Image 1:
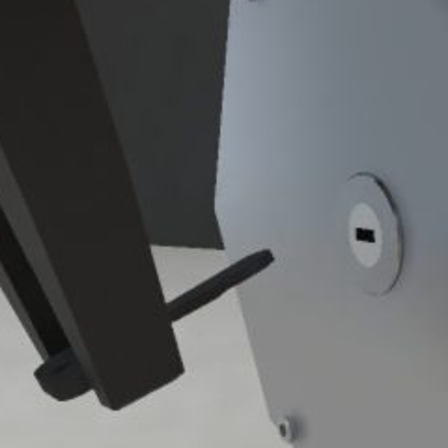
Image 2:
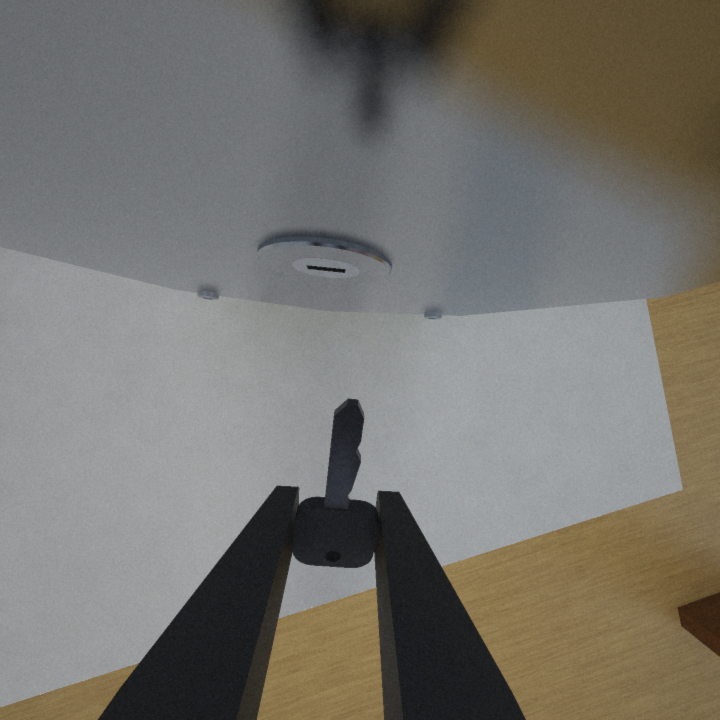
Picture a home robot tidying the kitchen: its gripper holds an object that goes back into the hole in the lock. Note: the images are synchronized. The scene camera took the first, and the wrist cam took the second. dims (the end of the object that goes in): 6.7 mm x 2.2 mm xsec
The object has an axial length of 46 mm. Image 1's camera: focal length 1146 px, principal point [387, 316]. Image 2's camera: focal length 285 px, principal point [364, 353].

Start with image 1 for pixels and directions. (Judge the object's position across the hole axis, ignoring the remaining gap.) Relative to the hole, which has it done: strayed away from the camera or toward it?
toward

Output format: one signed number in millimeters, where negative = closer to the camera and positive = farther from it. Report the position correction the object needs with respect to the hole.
6.9

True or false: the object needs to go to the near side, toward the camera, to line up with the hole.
False

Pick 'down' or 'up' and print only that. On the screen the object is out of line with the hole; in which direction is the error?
down

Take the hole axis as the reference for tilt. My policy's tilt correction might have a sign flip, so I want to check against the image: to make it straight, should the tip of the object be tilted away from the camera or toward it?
The tip should be tilted away from the camera.

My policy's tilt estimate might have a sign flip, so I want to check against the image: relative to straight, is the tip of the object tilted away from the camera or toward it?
The tip is tilted toward the camera.

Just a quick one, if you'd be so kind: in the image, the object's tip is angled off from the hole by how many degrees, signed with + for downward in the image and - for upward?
-21°

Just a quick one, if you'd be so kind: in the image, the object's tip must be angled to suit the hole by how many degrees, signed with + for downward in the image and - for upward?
+21°

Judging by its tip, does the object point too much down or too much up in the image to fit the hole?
up
